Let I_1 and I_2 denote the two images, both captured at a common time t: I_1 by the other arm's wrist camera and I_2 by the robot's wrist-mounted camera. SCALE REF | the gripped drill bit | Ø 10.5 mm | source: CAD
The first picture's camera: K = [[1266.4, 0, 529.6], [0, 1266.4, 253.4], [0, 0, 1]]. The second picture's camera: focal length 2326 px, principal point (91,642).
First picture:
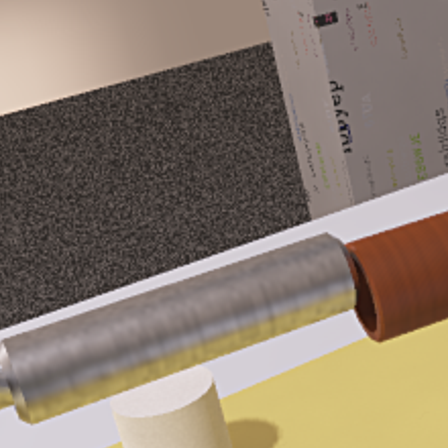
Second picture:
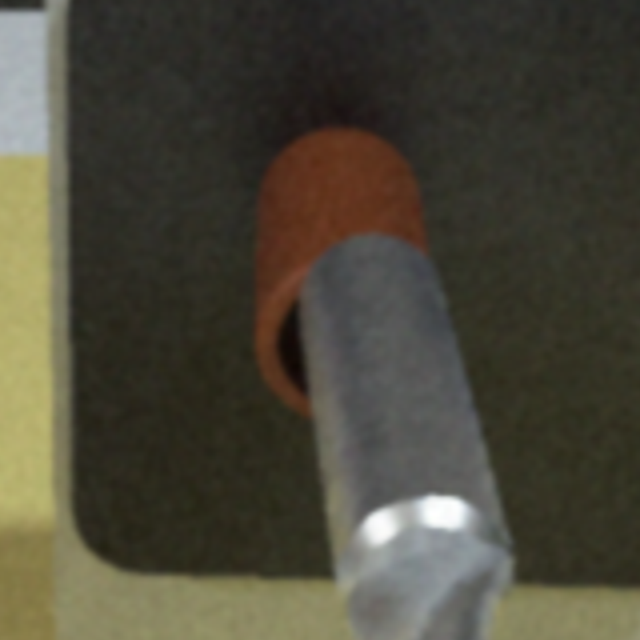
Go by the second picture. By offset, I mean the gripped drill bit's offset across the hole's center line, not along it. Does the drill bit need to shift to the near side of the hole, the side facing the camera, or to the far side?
far
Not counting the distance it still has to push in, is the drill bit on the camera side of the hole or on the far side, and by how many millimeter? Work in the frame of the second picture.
On the camera side, 4.5 mm.
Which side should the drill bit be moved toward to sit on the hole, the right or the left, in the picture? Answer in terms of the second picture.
left
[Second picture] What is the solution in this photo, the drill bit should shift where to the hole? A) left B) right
A
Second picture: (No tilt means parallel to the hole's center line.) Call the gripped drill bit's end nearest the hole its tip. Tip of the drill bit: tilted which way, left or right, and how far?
3° to the left
